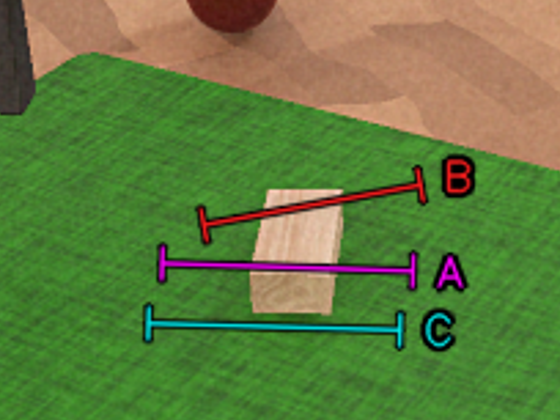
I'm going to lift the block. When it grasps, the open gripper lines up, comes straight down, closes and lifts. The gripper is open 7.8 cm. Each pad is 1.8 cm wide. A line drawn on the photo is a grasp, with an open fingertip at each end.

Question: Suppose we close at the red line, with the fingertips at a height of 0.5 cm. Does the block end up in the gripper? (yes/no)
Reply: no
